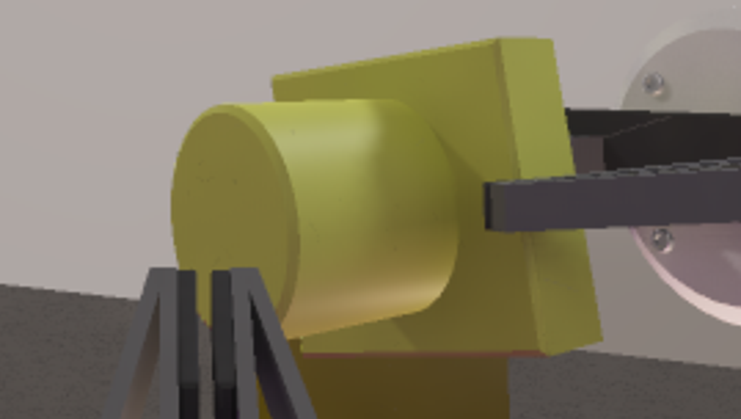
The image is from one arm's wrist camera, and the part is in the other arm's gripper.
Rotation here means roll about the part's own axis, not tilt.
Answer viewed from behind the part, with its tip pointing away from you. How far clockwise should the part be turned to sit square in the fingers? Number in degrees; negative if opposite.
-8

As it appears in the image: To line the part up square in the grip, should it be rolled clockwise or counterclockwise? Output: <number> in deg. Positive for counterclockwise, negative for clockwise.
-8

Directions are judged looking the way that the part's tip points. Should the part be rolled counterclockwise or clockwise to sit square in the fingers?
Counterclockwise
